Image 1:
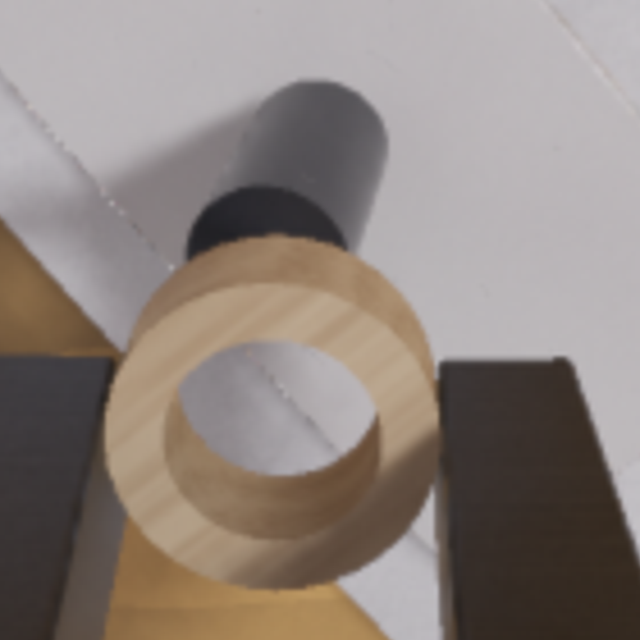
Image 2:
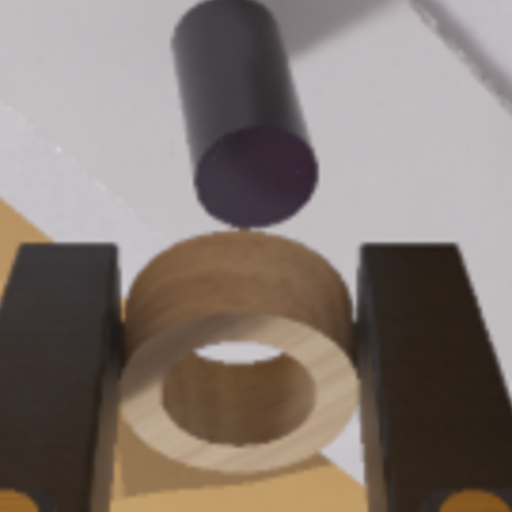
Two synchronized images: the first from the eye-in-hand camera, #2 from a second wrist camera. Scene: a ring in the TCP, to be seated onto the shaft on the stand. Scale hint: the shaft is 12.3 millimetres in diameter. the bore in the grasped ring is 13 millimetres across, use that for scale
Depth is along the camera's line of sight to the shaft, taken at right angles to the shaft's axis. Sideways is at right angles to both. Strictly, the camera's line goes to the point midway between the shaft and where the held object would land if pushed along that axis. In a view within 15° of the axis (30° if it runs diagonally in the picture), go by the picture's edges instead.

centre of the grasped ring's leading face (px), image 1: x=279, y=382
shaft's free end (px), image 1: x=267, y=263
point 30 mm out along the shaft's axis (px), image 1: x=182, y=454
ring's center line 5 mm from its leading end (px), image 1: x=275, y=411
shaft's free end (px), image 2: x=256, y=178
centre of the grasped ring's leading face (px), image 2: x=238, y=311
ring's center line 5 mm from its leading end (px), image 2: x=238, y=353
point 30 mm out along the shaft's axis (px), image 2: x=303, y=386
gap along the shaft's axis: 19.7 mm
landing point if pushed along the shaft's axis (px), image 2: x=214, y=182
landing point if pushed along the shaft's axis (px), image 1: x=322, y=265
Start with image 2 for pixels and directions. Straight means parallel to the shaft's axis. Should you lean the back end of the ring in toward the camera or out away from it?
toward
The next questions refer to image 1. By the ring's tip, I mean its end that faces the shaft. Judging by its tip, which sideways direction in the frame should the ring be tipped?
Right
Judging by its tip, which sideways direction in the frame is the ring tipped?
Left
